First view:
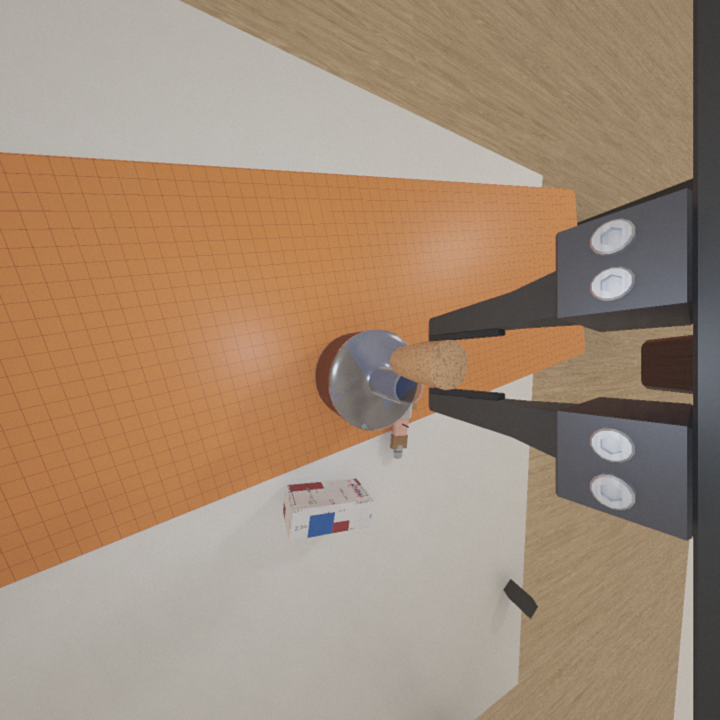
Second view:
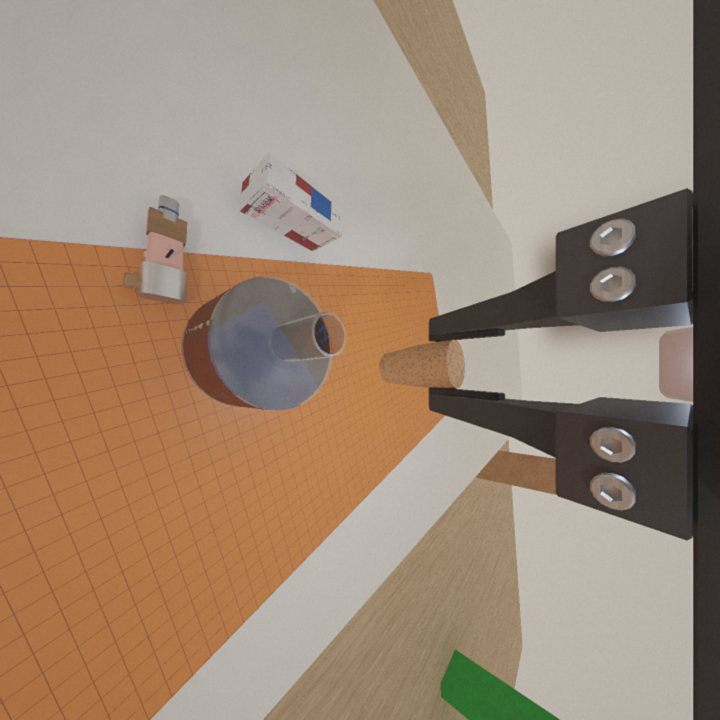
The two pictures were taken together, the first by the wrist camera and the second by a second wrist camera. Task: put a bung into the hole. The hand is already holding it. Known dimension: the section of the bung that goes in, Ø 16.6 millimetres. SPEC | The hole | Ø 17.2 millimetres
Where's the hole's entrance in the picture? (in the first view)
(409, 388)
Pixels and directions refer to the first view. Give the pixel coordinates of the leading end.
(402, 361)
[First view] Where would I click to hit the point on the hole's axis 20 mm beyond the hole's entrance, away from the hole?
(432, 393)
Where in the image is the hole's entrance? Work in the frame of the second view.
(330, 334)
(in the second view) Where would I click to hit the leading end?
(388, 367)
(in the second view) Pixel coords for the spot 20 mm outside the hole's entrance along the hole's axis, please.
(365, 327)
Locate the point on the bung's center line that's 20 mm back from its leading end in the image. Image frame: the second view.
(430, 365)
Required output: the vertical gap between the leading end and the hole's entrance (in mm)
18
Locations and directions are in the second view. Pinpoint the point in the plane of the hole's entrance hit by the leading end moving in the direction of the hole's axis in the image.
(357, 369)
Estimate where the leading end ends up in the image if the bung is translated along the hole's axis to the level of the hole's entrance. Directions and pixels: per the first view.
(383, 359)
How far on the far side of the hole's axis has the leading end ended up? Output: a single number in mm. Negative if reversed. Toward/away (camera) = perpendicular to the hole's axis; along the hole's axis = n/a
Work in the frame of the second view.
15
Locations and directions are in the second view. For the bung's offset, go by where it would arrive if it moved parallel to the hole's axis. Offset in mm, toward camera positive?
-15 mm
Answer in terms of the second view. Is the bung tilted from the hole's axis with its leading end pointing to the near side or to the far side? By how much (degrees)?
0°
